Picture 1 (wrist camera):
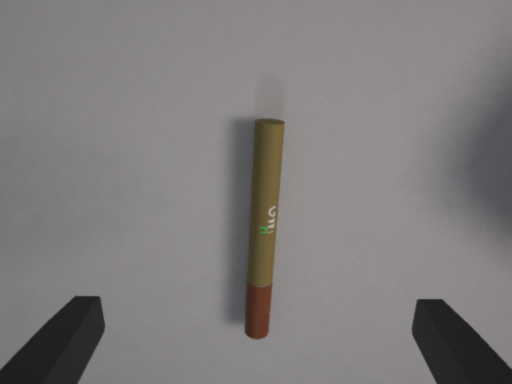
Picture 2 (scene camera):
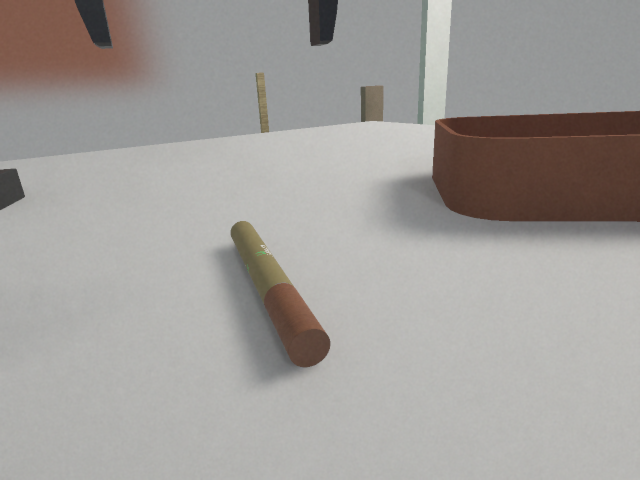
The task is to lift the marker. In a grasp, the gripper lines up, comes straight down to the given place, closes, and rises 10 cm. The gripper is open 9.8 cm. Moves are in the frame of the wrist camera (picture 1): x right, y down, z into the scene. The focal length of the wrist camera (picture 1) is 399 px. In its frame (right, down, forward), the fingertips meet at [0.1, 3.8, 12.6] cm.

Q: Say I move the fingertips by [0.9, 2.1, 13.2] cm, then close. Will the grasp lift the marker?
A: Yes.
